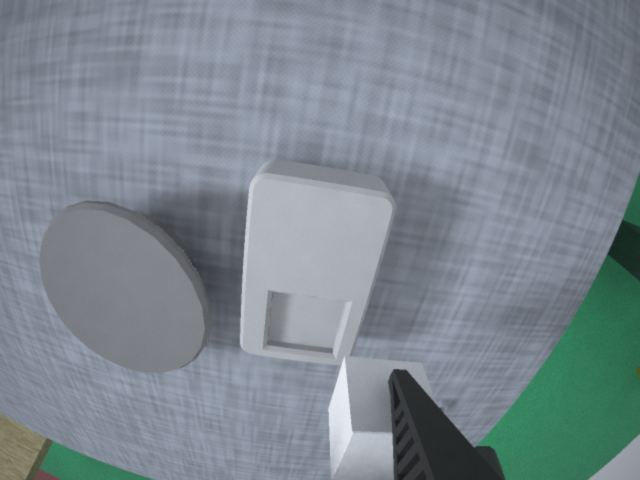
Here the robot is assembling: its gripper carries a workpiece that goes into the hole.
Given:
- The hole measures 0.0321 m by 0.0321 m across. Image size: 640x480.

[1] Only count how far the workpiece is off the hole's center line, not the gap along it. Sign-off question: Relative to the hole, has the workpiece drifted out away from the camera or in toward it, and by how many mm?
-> Out away from the camera, 8 mm
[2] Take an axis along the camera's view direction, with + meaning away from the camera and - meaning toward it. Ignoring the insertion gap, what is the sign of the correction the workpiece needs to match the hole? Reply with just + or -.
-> -
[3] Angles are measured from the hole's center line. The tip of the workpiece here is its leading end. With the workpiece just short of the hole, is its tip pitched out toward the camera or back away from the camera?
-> Back away from the camera
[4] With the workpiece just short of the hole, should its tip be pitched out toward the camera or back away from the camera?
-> Out toward the camera
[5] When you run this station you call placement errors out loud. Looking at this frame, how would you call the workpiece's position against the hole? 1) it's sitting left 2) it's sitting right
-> 2
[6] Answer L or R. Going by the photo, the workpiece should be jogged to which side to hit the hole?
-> L
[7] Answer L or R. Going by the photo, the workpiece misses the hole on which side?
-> R
